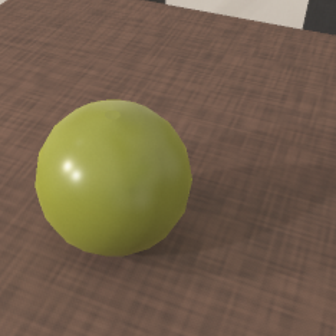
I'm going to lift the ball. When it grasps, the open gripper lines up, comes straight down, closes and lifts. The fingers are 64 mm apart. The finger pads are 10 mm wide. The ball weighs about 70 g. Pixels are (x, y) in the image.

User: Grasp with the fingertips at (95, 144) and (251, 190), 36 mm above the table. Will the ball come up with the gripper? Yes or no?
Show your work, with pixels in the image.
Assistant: Way in: a finger hits the ball at (86, 108).
Answer: No
